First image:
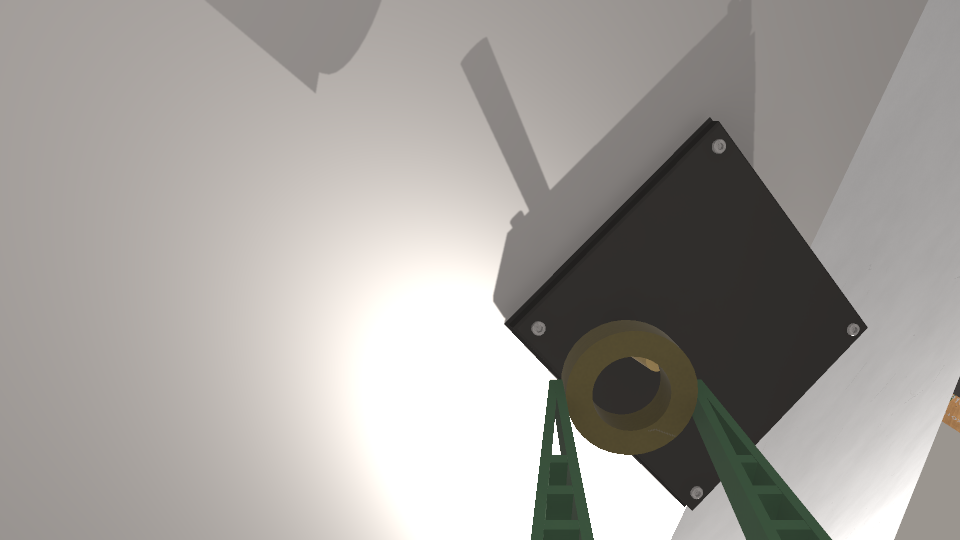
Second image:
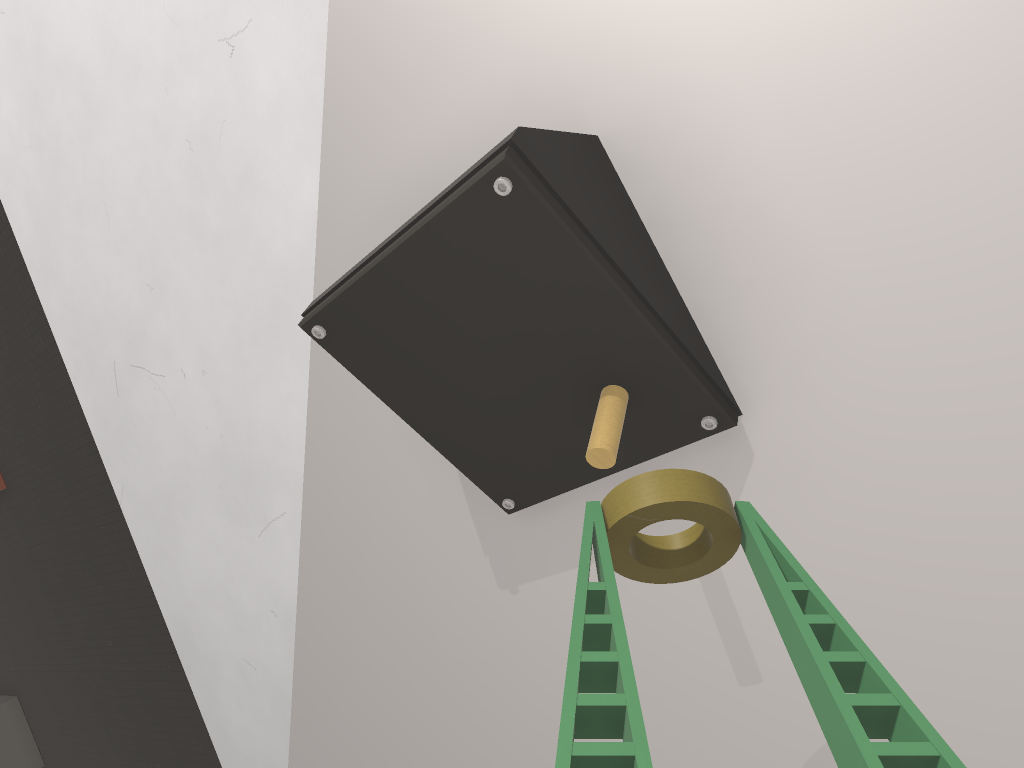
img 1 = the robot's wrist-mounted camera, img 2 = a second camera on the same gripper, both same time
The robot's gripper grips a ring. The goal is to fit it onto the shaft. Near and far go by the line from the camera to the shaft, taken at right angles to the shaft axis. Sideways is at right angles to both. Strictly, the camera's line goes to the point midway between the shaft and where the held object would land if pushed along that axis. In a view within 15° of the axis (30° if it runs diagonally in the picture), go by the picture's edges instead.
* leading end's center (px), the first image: x=623, y=379
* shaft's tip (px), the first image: x=658, y=358
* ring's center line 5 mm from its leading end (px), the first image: x=627, y=387
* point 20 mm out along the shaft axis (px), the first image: x=699, y=383
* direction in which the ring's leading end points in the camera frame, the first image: [0.00, -0.20, 0.98]
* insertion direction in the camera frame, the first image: [-0.25, -0.19, 0.95]
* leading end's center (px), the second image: x=663, y=512
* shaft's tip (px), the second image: x=600, y=458
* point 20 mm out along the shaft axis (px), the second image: x=587, y=519
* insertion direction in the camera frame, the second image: [0.25, -0.64, 0.72]
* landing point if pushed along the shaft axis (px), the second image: x=668, y=471
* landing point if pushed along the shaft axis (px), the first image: x=601, y=362
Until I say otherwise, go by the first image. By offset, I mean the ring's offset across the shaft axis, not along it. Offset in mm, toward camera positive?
14.3 mm
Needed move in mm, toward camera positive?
-14.3 mm
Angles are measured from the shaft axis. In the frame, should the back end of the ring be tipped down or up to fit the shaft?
up
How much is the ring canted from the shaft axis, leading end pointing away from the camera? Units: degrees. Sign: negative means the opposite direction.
12
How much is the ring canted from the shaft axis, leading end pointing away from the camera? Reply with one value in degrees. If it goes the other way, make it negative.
12
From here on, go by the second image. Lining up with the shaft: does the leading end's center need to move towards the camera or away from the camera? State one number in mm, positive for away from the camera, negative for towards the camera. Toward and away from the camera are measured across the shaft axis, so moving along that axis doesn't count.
-0.2
